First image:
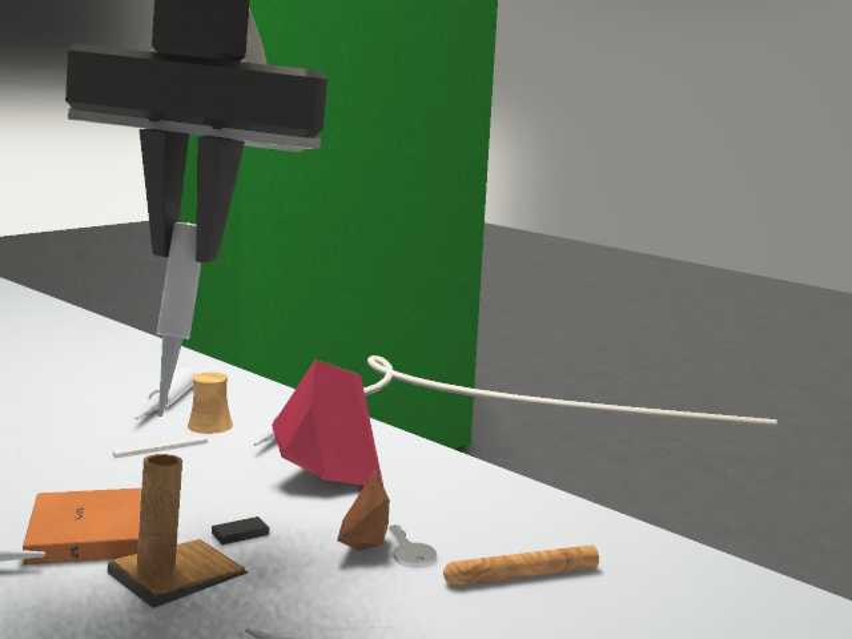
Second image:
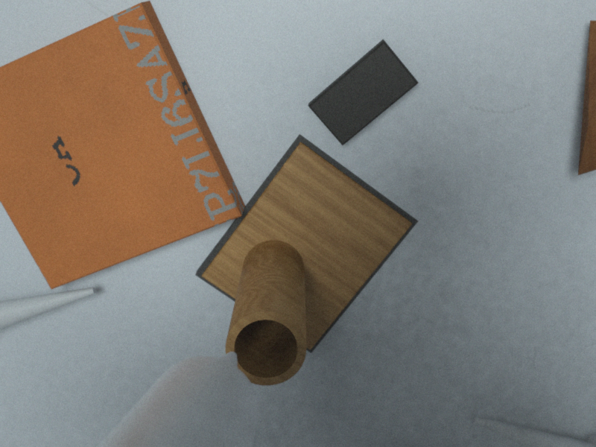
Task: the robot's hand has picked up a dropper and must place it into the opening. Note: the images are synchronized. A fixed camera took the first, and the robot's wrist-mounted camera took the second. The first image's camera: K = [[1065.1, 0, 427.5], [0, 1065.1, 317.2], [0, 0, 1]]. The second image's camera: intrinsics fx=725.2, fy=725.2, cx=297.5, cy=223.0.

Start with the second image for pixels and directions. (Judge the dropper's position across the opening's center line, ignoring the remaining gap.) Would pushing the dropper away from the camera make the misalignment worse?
No
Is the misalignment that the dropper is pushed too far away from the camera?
No
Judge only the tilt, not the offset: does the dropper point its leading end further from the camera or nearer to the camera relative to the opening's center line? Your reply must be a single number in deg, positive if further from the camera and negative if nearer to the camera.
+15
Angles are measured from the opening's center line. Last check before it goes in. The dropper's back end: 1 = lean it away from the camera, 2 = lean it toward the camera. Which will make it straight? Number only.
1
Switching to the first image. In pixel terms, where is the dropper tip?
[160, 416]
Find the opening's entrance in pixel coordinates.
[163, 460]
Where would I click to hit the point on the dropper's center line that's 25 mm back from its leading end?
[167, 369]
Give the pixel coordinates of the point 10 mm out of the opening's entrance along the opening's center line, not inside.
[164, 442]
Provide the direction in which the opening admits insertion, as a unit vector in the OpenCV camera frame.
[-0.11, 0.97, 0.19]
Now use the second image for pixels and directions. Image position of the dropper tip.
[231, 356]
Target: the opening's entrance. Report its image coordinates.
[265, 349]
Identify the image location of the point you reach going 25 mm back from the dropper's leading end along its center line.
[217, 383]
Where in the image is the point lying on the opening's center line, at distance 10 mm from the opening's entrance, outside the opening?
[264, 367]
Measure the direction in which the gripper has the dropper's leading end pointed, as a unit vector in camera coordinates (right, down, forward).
[0.01, -0.01, 1.00]
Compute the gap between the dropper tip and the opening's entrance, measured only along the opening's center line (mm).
20.6
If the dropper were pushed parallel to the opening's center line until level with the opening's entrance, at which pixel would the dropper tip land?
[239, 318]
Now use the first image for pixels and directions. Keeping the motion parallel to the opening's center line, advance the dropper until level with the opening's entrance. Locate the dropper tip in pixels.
[157, 453]
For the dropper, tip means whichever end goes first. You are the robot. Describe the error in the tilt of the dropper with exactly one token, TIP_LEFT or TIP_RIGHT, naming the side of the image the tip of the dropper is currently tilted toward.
TIP_LEFT
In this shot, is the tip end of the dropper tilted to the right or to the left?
It's tilted to the left.
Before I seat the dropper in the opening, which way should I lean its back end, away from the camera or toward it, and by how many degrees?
Toward the camera, by 14 degrees.
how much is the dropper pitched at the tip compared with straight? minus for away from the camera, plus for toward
+14°
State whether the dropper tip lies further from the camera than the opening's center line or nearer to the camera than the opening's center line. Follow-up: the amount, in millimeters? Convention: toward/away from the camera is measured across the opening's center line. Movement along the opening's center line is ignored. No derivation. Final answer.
9.9 mm further
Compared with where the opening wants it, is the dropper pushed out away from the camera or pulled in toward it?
Pushed out
